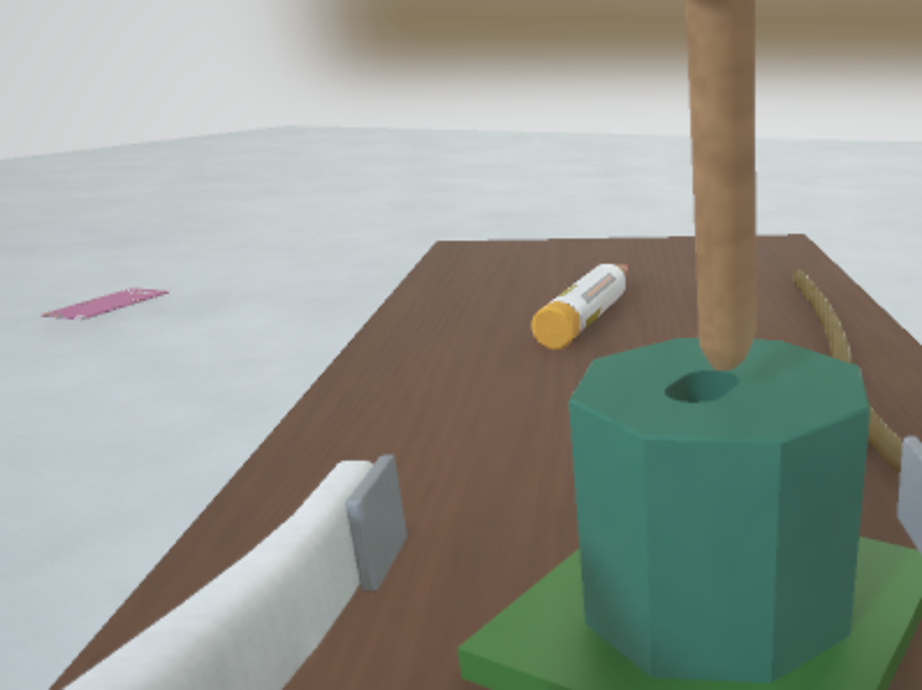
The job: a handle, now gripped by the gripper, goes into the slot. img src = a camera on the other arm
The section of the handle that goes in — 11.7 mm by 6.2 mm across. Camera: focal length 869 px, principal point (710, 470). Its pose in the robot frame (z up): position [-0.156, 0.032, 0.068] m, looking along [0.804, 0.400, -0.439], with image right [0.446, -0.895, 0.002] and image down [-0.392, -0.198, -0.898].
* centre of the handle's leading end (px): (728, 361)
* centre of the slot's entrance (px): (702, 385)
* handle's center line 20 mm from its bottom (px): (725, 229)
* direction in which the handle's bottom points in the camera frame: [0.03, 0.87, 0.50]
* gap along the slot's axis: 5.8 mm
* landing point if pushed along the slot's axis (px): (728, 397)
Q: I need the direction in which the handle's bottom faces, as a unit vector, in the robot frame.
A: [0.07, 0.00, -1.00]
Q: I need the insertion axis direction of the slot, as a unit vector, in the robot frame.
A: [0.00, 0.00, -1.00]
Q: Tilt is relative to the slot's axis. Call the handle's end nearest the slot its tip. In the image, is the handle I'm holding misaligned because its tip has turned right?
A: Yes
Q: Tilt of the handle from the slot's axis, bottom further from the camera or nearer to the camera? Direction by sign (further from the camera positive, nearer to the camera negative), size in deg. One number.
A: +4
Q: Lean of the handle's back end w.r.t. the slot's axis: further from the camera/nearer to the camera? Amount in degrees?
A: 4° nearer
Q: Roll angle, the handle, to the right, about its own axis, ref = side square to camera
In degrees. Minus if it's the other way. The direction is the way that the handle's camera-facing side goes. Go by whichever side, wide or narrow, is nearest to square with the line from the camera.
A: -26
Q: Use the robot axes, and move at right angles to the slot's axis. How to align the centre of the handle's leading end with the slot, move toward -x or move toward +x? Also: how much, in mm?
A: 2.8 mm +x
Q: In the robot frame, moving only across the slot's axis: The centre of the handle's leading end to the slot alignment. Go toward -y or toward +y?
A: +y
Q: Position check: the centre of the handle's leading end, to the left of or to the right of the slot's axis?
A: right
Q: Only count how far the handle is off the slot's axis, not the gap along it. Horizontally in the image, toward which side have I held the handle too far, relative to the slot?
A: The right.
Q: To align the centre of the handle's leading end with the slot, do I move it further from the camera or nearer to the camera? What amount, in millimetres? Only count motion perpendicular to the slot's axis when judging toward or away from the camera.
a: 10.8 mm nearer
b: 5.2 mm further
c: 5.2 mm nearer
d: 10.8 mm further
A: b
